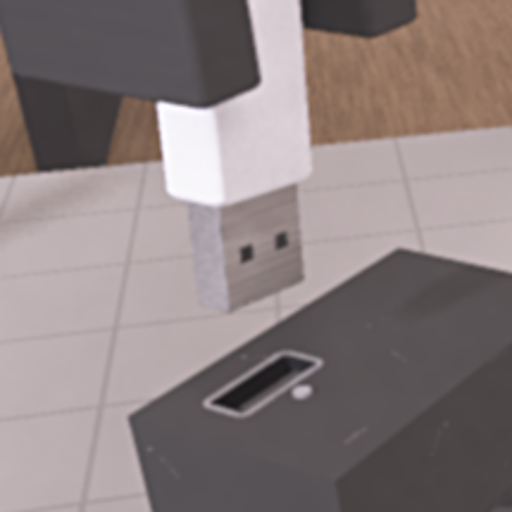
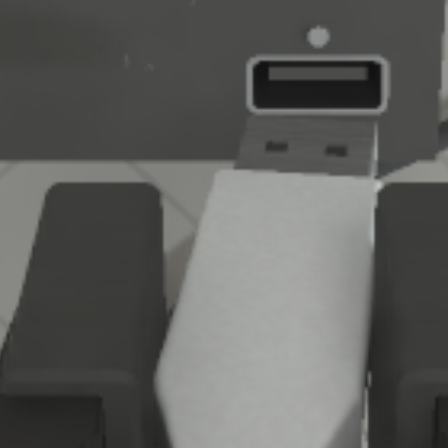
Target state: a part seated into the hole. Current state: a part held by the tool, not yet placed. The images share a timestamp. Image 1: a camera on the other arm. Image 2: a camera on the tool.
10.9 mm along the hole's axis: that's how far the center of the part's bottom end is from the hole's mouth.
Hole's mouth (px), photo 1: (264, 382)
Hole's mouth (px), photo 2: (317, 85)
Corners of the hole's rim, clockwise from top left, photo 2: (252, 61), (383, 61), (381, 108), (253, 108)
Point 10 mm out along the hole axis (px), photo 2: (320, 134)
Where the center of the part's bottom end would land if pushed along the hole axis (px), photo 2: (309, 85)
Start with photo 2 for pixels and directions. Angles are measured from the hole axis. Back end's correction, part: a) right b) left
a
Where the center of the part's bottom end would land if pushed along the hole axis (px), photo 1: (269, 379)
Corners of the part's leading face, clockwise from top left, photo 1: (196, 305), (274, 274), (306, 281), (229, 314)
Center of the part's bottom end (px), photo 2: (312, 139)
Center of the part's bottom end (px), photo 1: (252, 293)
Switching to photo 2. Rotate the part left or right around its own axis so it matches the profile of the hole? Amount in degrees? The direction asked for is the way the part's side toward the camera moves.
0°
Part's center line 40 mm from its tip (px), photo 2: (256, 423)
